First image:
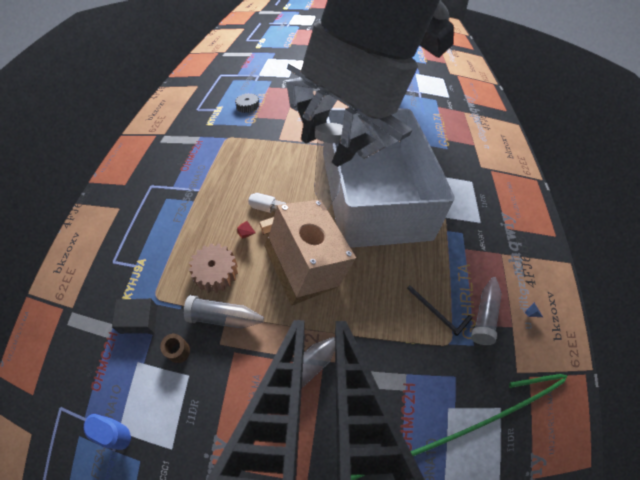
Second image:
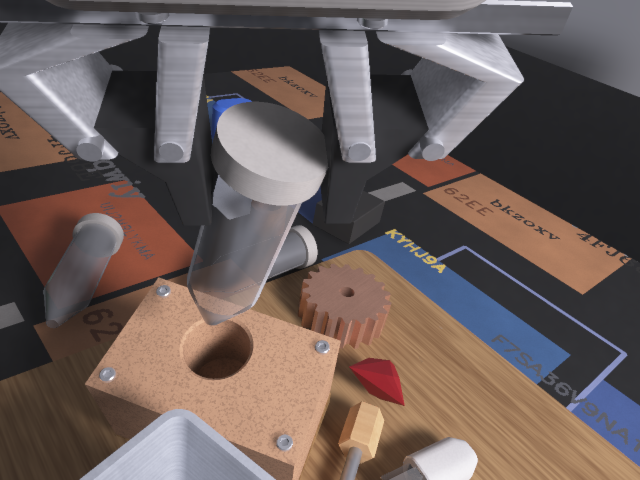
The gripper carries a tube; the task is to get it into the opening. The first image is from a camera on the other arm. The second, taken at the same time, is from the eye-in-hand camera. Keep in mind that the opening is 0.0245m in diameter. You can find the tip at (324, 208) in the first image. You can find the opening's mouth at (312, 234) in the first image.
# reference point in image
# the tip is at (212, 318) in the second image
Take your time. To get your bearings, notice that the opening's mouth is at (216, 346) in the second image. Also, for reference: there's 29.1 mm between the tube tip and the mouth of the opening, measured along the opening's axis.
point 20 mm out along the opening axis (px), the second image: (212, 317)
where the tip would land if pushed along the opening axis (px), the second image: (218, 360)
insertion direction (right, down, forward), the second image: [-0.08, 0.63, 0.77]
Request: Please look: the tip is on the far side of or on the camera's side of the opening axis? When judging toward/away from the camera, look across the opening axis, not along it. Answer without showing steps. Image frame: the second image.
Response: camera's side
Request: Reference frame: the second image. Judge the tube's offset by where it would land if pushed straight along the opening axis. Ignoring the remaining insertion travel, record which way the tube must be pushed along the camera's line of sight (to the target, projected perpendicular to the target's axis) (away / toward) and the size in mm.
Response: Away, 6 mm
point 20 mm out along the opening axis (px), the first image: (318, 219)
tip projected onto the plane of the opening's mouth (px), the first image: (315, 230)
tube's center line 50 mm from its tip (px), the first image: (329, 157)
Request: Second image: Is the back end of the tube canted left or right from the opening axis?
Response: right
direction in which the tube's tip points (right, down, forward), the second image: [-0.34, 0.62, 0.71]
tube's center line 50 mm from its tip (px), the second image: (249, 213)
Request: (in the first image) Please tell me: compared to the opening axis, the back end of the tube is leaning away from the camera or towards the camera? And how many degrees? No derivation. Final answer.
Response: away, 6°
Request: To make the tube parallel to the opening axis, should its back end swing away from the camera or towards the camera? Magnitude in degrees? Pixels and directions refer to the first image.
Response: towards, 6°
